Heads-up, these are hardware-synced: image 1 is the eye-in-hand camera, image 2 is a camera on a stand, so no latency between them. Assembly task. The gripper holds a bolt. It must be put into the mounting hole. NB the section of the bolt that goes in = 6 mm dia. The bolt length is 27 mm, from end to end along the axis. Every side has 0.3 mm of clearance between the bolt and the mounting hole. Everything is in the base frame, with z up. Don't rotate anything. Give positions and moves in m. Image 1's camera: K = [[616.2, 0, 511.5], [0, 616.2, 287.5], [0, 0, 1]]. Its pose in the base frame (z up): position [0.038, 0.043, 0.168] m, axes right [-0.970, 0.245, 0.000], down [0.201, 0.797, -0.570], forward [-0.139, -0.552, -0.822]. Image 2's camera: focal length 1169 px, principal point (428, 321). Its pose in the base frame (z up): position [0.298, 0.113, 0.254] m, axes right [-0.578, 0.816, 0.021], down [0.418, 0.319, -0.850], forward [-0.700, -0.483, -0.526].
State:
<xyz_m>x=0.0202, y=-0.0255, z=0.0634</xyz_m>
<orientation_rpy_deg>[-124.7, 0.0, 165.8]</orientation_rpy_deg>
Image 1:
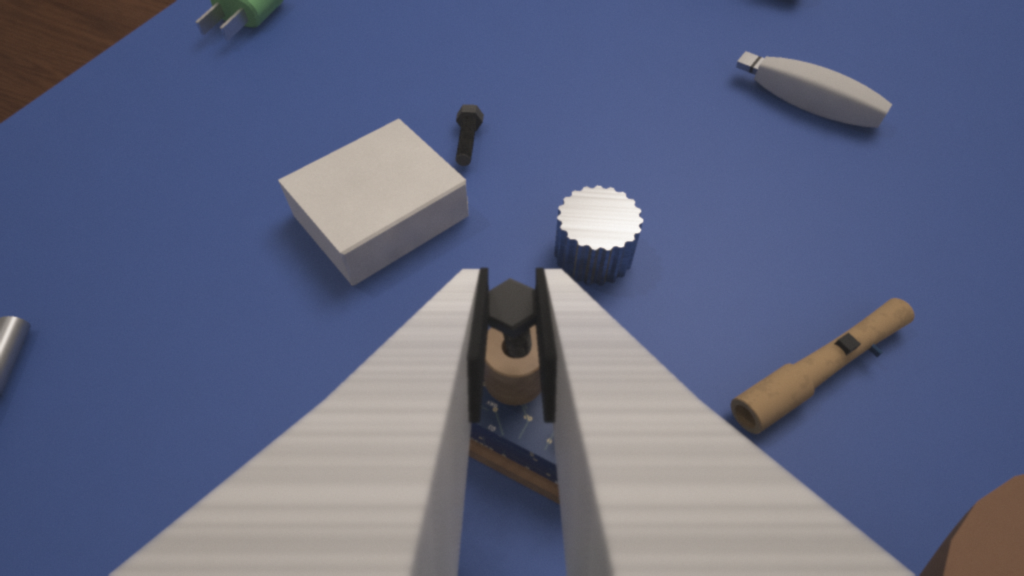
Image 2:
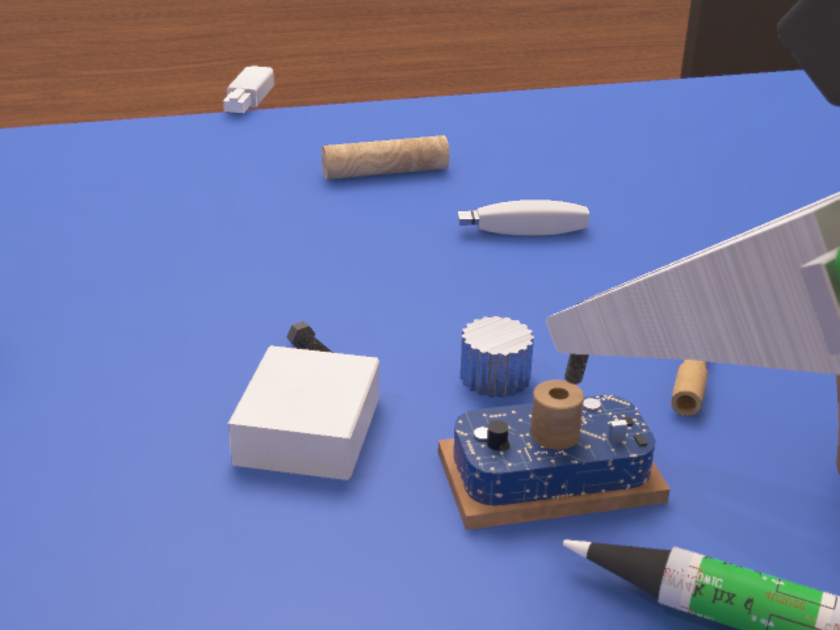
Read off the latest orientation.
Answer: [-124.7, 0.0, 165.8]

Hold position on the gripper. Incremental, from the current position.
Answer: x=0.0000, y=0.0000, z=0.0000

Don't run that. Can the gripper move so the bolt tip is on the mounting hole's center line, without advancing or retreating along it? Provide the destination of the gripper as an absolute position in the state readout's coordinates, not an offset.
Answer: x=0.0200, y=-0.0301, z=0.0634
